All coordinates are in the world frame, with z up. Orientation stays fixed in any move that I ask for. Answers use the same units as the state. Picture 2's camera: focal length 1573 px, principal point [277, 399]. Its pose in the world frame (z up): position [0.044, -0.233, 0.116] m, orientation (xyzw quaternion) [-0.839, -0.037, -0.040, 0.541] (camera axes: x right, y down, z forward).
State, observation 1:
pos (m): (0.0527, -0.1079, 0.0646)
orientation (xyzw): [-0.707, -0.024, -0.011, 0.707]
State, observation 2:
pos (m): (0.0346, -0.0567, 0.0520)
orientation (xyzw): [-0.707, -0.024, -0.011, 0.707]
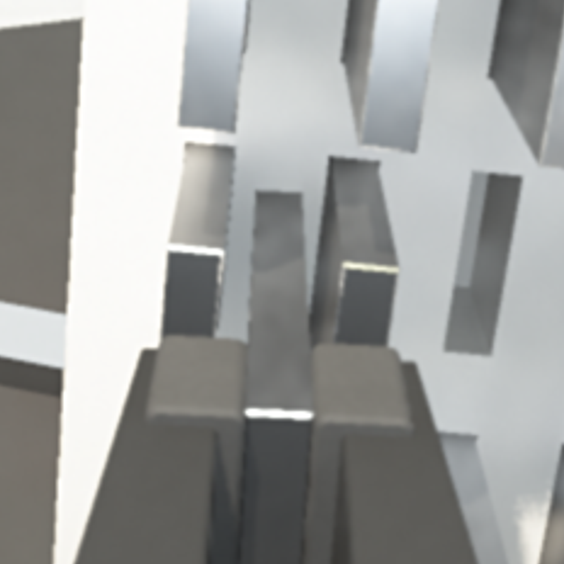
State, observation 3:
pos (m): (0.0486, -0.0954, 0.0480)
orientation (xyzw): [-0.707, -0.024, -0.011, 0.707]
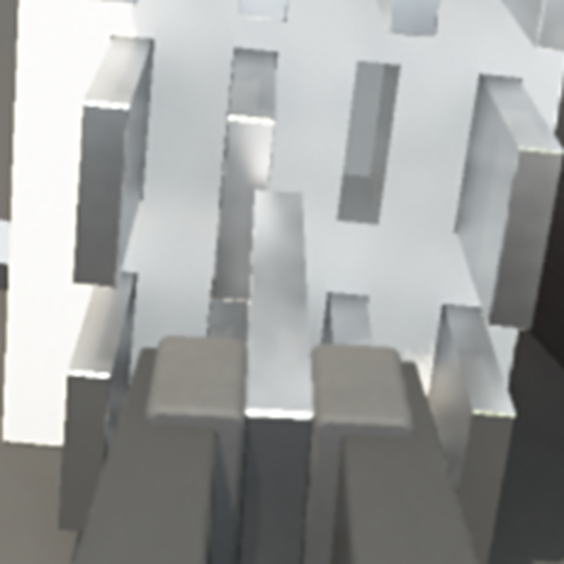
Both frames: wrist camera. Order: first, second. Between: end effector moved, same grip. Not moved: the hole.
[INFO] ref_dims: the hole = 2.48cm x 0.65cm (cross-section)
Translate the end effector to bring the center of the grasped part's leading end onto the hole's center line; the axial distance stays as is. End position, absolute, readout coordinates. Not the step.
(0.0619, -0.0952, 0.0561)
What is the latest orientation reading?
[-0.707, -0.024, -0.011, 0.707]
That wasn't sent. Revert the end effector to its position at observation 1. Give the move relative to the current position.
(0.0041, -0.0125, 0.0166)
